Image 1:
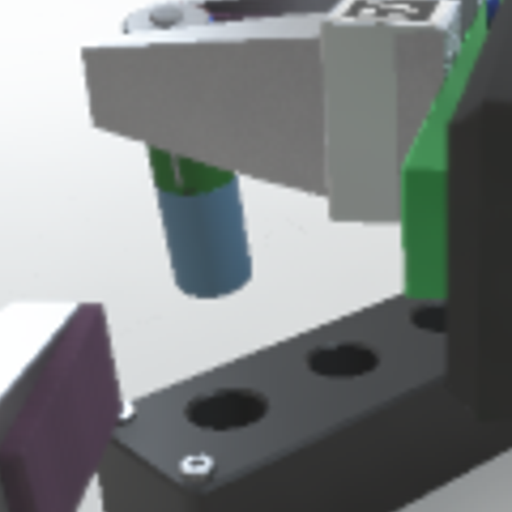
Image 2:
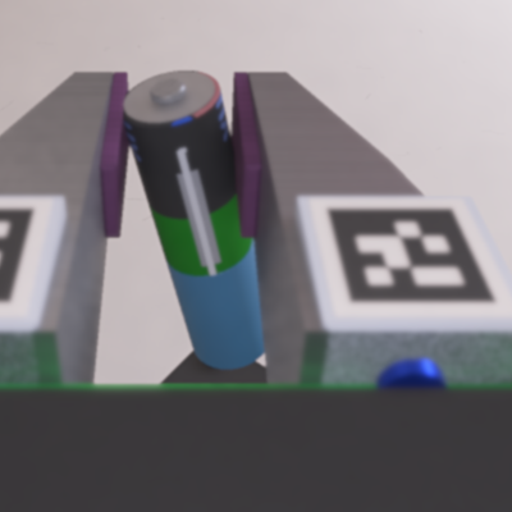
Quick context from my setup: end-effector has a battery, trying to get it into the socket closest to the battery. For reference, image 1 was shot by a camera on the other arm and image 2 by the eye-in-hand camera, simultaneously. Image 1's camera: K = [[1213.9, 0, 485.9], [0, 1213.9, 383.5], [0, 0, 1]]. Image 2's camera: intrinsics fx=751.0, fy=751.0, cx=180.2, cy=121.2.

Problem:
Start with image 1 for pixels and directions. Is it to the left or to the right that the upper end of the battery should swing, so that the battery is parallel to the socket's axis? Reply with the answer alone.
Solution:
right

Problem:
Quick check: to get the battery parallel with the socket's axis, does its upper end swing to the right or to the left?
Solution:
right

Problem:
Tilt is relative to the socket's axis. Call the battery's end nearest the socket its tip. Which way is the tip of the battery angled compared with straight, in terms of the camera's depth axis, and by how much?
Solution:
Away from the camera, 12°

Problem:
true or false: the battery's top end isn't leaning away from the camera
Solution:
true

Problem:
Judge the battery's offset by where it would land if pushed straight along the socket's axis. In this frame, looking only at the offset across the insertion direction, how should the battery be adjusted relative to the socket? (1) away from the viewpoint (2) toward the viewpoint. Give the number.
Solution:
1

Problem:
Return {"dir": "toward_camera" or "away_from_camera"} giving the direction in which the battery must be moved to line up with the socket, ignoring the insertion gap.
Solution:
{"dir": "away_from_camera"}
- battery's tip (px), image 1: (214, 276)
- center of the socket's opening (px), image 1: (227, 408)
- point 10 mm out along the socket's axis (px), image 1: (222, 364)
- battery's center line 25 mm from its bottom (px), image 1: (192, 158)
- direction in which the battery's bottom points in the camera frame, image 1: [0.00, 0.75, 0.66]
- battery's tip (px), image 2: (232, 336)
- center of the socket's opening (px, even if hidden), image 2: (251, 437)
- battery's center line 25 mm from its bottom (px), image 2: (204, 229)
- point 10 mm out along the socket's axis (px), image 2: (253, 405)
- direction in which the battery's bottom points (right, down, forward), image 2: [0.21, 0.82, 0.54]
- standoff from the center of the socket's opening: 31.3 mm
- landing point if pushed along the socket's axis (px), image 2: (226, 445)
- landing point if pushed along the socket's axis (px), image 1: (229, 421)
